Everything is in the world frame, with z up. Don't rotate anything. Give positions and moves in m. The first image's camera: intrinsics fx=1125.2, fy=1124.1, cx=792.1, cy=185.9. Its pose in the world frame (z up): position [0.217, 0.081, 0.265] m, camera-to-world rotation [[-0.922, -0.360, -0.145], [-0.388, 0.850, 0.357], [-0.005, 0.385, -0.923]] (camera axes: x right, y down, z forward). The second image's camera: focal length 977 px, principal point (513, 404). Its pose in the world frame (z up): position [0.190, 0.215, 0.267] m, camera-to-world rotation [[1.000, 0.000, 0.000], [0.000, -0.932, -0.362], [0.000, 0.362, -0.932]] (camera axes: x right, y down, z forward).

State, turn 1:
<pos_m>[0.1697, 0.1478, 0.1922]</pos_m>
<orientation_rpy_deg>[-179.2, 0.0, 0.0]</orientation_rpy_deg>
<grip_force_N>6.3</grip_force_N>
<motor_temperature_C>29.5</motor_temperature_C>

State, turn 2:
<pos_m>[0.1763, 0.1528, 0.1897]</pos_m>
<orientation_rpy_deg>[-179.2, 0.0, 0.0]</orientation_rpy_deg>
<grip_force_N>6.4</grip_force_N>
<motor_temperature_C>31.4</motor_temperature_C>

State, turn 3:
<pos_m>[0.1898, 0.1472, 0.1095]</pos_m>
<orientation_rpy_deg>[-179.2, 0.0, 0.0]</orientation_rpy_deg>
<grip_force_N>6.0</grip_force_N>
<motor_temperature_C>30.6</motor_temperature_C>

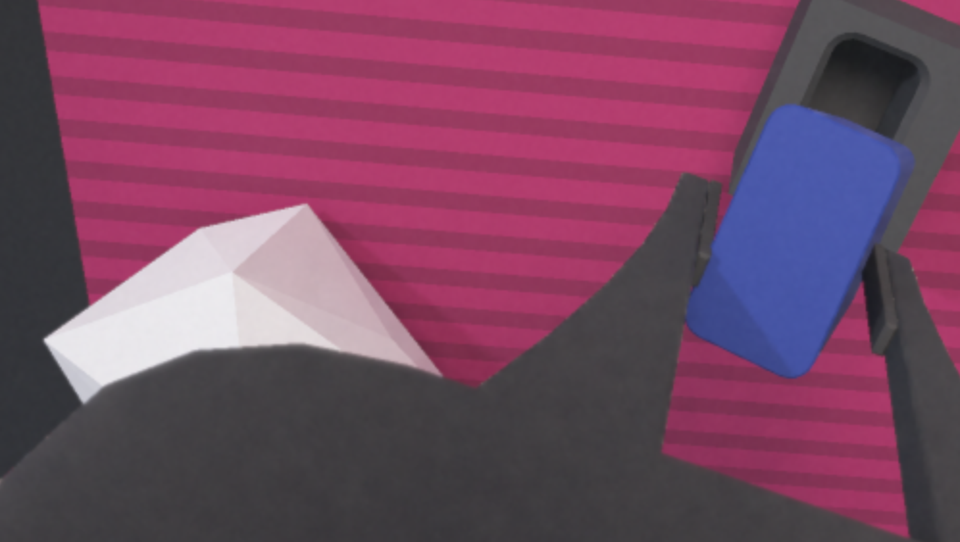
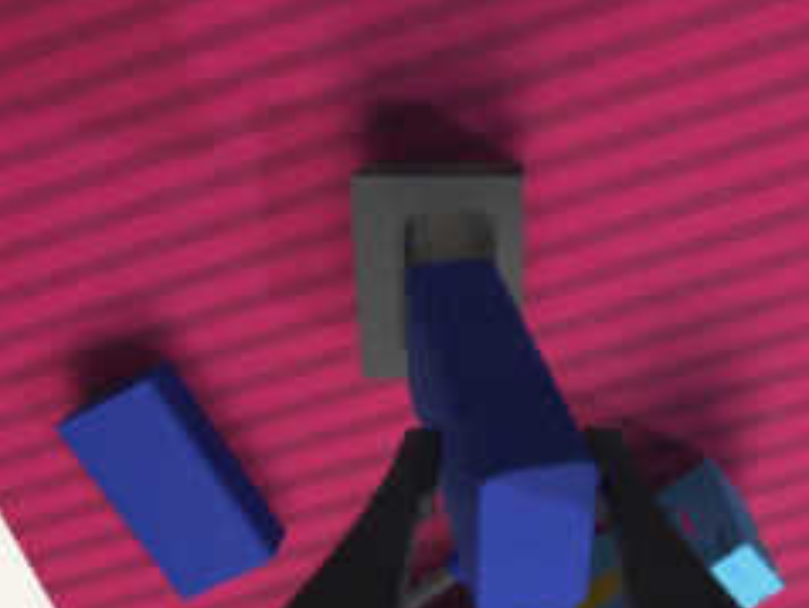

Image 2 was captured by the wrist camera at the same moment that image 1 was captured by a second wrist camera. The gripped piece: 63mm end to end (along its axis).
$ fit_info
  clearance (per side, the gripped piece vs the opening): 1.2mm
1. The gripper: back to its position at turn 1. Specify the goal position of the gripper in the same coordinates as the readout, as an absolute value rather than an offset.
[0.1697, 0.1478, 0.1922]
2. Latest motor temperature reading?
30.6 C
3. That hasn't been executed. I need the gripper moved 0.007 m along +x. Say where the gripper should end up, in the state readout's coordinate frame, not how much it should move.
[0.1968, 0.1472, 0.1095]
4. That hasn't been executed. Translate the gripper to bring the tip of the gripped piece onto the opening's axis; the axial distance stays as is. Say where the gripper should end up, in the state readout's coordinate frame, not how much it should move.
[0.1857, 0.1447, 0.1095]
